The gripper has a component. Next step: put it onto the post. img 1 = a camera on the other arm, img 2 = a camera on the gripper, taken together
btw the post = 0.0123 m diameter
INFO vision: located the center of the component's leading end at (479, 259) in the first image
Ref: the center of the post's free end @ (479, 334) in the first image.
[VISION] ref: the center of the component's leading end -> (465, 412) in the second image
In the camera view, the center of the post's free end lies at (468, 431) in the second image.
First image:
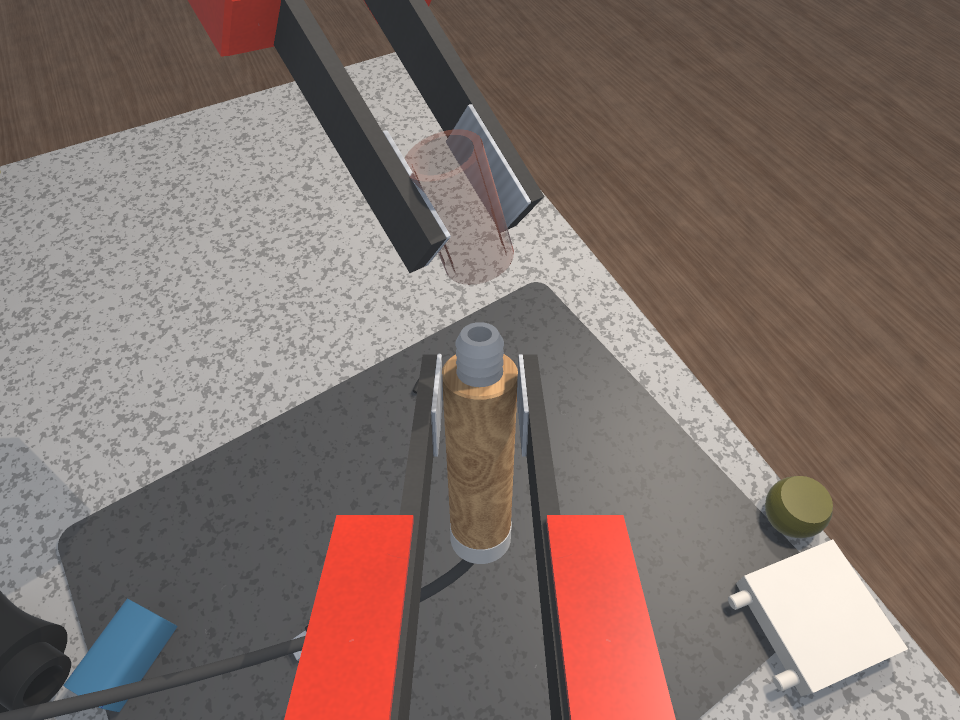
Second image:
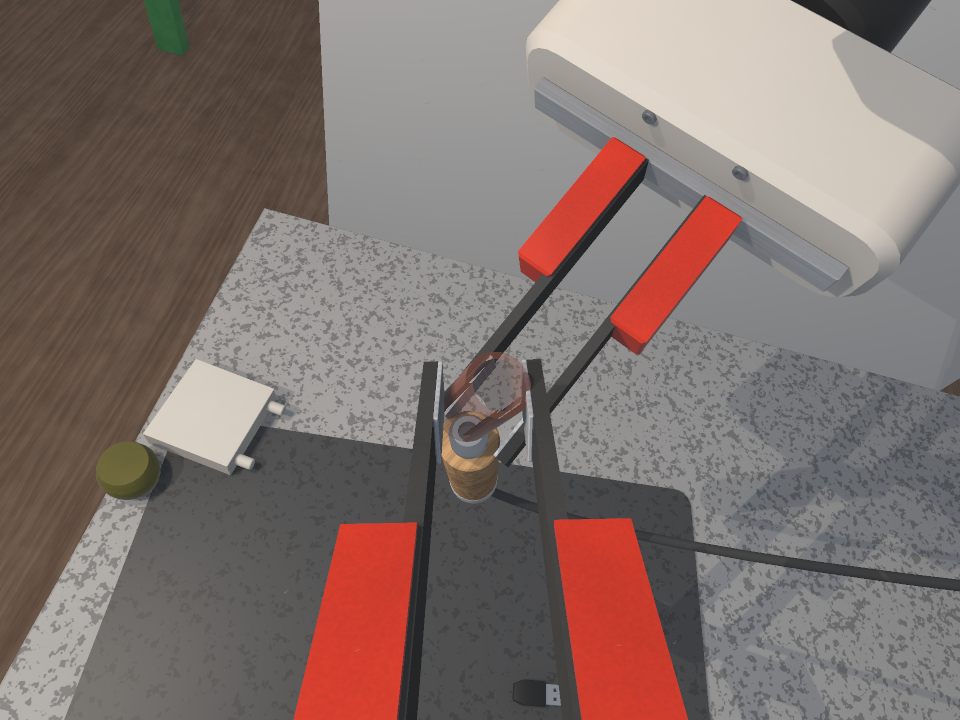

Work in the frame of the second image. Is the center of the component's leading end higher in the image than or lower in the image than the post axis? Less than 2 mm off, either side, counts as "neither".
neither

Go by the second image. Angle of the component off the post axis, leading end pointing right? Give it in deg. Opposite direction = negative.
-17.7
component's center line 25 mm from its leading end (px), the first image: (447, 168)
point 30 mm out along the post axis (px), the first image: (479, 227)
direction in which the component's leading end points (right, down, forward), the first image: [0.25, 0.60, 0.76]
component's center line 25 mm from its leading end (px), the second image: (494, 388)
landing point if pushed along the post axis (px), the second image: (467, 431)
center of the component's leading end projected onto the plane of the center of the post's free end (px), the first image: (479, 333)

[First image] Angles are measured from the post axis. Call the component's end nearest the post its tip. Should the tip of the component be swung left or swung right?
It should be swung left.

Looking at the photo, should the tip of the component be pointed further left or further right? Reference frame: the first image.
It should be pointed further left.
